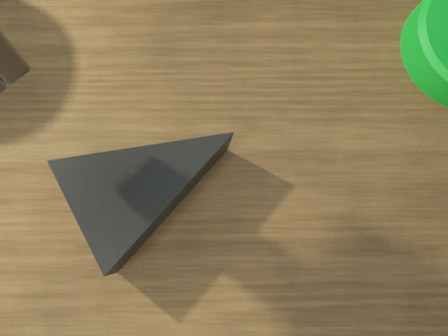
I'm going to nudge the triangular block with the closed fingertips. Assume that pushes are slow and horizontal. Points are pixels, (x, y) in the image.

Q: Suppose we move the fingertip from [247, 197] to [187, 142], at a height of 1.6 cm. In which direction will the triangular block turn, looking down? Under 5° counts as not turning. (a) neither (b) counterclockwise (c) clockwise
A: b
